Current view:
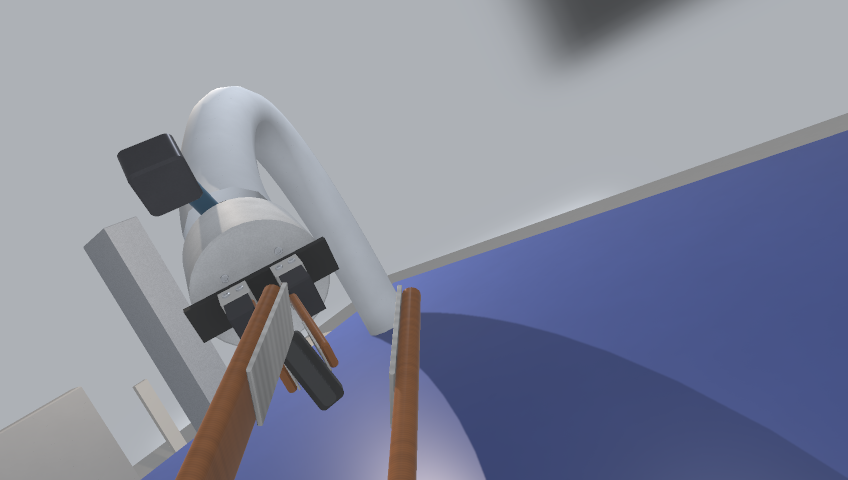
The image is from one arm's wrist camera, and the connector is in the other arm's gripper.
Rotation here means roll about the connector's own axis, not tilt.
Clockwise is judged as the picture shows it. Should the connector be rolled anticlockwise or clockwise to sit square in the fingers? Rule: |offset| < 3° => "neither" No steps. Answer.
clockwise

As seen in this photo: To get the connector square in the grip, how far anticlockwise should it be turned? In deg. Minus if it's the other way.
-9

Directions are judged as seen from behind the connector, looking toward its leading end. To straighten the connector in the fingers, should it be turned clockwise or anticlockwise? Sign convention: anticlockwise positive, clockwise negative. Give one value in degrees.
+9
